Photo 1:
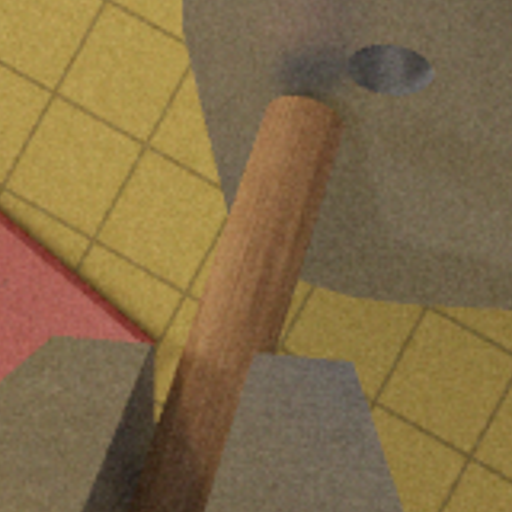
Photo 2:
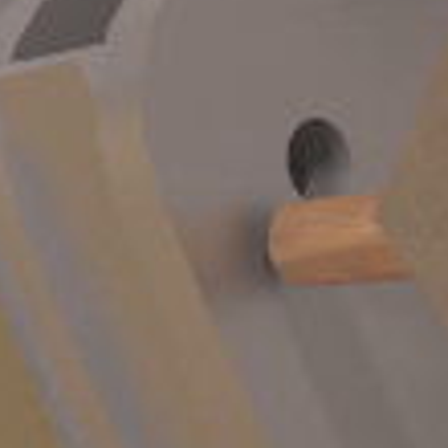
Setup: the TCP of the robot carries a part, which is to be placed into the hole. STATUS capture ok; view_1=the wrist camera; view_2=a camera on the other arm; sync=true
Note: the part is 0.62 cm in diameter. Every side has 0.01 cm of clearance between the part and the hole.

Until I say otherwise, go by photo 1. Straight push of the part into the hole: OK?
No. Tilt the part's tail end 8° right, pivoting on its tip. Shift the part 6 mm right and 5 mm to the near side. Then slide it straight in.
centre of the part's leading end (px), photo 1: (305, 120)
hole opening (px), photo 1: (390, 70)
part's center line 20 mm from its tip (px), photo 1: (228, 355)
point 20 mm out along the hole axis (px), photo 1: (358, 309)
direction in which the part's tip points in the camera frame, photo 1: [0.23, -0.77, 0.60]
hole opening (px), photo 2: (319, 162)
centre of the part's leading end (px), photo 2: (304, 243)
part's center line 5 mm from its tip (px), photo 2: (346, 239)
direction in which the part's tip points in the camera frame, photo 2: [-0.65, 0.04, 0.76]
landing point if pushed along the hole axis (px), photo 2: (282, 246)
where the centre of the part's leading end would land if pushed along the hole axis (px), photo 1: (309, 95)
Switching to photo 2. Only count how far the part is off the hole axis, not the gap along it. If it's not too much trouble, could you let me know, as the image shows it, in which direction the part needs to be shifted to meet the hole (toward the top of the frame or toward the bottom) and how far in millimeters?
Toward the top of the frame, 6 mm
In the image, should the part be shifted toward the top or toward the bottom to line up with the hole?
Toward the top
